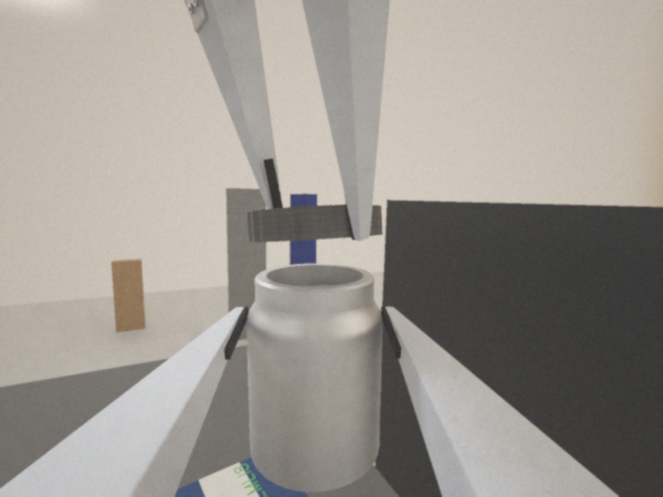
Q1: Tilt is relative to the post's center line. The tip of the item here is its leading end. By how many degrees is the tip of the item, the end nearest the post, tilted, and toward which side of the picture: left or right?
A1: 3° to the right
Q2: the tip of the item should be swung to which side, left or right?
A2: left
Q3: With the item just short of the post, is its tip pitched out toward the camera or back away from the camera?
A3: Out toward the camera
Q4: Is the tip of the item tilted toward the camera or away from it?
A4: toward
